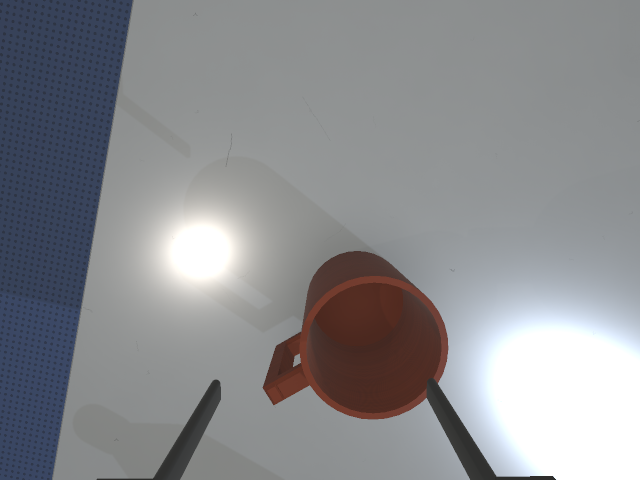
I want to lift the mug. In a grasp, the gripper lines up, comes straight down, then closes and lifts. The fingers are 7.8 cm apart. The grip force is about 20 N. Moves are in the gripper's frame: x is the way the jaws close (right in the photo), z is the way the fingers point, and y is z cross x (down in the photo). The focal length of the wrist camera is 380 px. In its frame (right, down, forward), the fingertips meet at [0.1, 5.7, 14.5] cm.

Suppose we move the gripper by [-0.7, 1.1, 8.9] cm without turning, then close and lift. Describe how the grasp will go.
It's held firmly, and lifts cleanly.

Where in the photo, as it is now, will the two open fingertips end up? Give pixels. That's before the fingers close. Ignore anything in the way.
[249, 335] and [375, 334]
